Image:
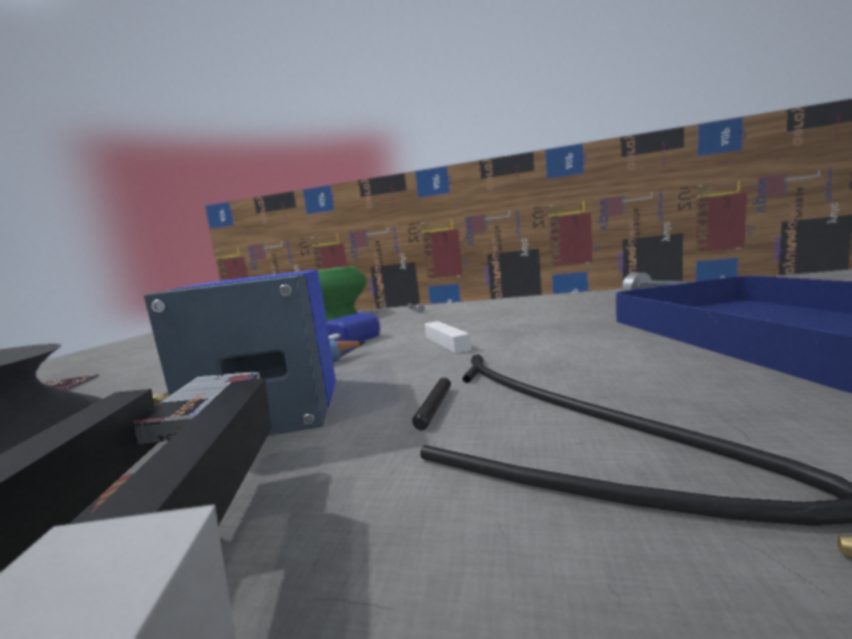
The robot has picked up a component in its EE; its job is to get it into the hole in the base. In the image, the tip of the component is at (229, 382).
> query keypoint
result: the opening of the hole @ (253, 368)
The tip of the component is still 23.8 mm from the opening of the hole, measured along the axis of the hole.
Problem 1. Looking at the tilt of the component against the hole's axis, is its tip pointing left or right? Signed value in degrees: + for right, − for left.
+0.8

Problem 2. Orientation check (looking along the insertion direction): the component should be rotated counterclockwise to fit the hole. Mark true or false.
True

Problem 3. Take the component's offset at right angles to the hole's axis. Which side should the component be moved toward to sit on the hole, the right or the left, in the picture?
right

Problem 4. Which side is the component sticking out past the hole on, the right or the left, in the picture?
left

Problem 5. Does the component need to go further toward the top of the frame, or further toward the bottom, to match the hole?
Further toward the bottom

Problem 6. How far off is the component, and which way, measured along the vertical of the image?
1.6 mm toward the top
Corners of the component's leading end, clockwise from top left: (199, 378), (257, 373), (259, 387), (201, 392)
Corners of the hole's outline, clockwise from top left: (217, 360), (282, 351), (287, 376), (223, 386)
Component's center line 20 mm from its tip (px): (208, 402)
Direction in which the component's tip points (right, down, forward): [-0.14, -0.17, 0.98]
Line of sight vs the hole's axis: 22.6 degrees
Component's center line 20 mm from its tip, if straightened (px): (208, 401)
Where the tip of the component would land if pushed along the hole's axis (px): (248, 365)
